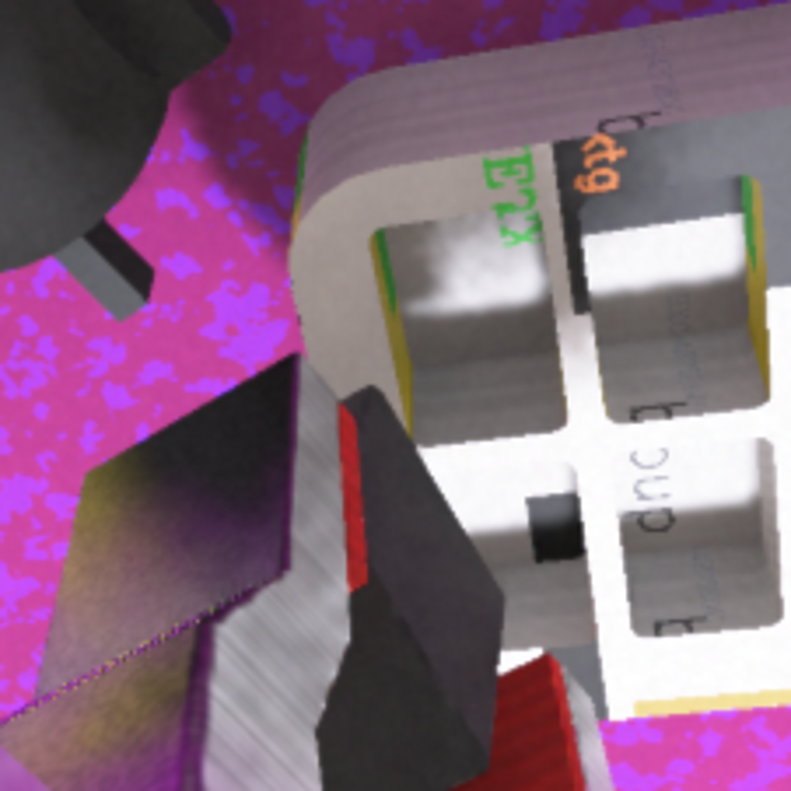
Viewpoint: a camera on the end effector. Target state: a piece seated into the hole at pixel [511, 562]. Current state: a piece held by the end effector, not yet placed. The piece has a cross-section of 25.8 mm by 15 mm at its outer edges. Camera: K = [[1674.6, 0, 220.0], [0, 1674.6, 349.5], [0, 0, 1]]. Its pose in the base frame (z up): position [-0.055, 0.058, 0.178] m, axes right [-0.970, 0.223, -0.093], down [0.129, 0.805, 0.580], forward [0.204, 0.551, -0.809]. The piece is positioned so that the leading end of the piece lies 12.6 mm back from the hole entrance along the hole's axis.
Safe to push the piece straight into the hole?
No. Tilt the piece's rear end 4° to the right and 23° further from the camera, pivoting on its leading end. Roll it 22° clockwise, as seen from its rear end. Move the piece 13.6 mm to the right and 16.4 mm further from the camera. Then slide it straight in.
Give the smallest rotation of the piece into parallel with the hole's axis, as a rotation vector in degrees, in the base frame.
[-23, -2, 0]
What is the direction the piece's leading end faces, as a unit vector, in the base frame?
[-0.03, 0.39, -0.92]
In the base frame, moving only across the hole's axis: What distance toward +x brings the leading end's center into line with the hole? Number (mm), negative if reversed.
-11.4
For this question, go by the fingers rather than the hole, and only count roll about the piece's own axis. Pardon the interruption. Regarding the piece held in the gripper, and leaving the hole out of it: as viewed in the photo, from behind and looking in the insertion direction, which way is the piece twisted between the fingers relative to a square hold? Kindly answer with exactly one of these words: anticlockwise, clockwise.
clockwise
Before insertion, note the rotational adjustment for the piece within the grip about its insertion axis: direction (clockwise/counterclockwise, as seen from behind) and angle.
Counterclockwise, 3°
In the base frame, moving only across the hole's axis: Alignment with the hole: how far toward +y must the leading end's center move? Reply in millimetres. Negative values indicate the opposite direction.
18.0
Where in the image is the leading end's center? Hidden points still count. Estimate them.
(377, 527)
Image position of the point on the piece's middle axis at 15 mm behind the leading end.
(359, 580)
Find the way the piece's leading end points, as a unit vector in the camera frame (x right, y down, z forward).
[0.20, -0.22, 0.96]
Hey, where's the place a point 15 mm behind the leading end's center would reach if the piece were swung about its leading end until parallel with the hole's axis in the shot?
(374, 636)
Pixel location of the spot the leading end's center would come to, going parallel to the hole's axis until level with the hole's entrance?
(379, 446)
